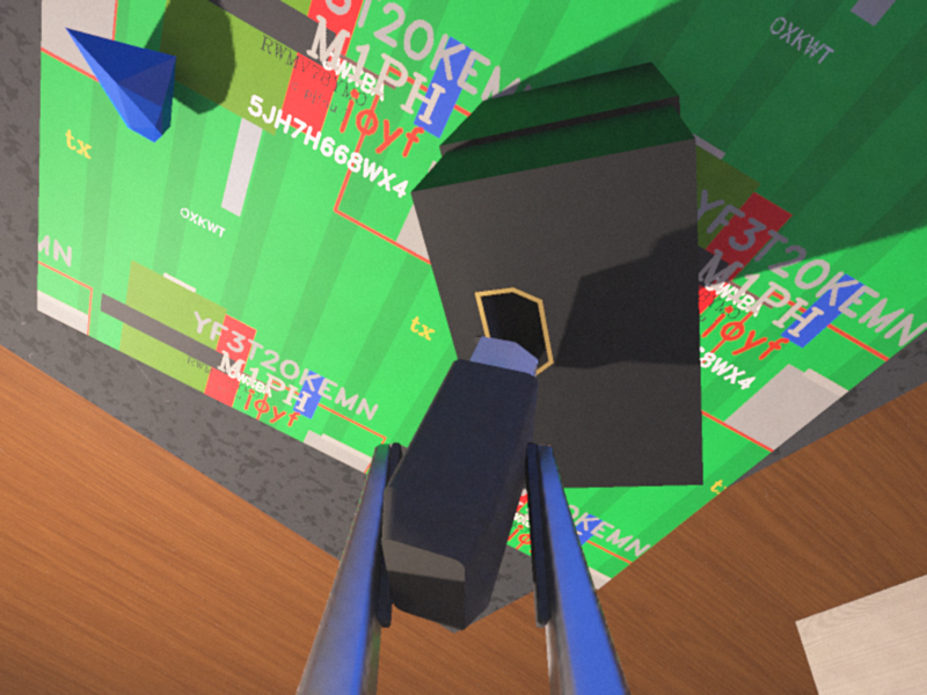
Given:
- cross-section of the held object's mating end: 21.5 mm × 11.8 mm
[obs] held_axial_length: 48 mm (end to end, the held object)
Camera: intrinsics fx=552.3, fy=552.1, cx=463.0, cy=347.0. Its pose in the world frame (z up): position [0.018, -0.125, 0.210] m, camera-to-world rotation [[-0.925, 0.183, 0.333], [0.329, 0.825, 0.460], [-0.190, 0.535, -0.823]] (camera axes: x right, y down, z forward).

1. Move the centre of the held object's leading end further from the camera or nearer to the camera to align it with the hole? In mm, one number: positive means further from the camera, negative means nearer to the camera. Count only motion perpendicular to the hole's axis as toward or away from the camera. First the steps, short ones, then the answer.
Leading end at [508, 380], hole at [516, 335]
Gap along the axis ≈ 11.9 mm
Pushed straight in, it lands at [514, 350]
Its miss has a component of 14.8 px further from the camera
Scale that way ≈ 3.69 px/mm
Offset = 14.8 / 3.69 = 4.0 mm
=> -4.0
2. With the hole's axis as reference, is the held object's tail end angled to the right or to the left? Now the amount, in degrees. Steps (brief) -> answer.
Leading end at [508, 380]
30 mm back along its center line: [463, 492]
If it were straight, that would be at [485, 485]
The difference has a component of 20.6 px to the left
At about 5.9 px/mm, that's 20.6 / 5.9 = 3.5 mm
Its tail end leans asin(3.5 / 30) = 7° that way, so its leading end points to the right
=> 7 degrees left
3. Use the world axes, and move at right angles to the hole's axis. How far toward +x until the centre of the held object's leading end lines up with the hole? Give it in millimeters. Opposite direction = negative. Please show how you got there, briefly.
Move to the right ≈ -0.2 mm, along [-0.89, 0.45, 0.00]
Move further from the camera ≈ -4.0 mm, along [0.45, 0.89, 0.00]
x: -0.2 × -0.89 + -4.0 × 0.45 = -1.6 mm
=> -1.6
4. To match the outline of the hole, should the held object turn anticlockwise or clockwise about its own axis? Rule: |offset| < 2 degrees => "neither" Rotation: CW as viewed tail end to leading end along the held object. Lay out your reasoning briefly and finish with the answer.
Across its leading end, its midline runs from [481, 374] to [535, 386]
Matched to the hole, that would run from [482, 380] to [534, 380]
So it's rolled about 14° clockwise
=> anticlockwise
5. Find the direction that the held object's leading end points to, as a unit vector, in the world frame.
[-0.16, -0.05, -0.99]
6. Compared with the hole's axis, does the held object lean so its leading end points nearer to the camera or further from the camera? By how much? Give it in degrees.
7 degrees nearer
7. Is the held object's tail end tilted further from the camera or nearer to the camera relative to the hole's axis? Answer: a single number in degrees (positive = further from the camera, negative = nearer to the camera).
7
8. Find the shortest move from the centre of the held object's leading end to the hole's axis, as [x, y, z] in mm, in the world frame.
[-1.6, -3.7, 0.0]
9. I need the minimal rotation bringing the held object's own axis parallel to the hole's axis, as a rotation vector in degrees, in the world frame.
[3, -9, 0]
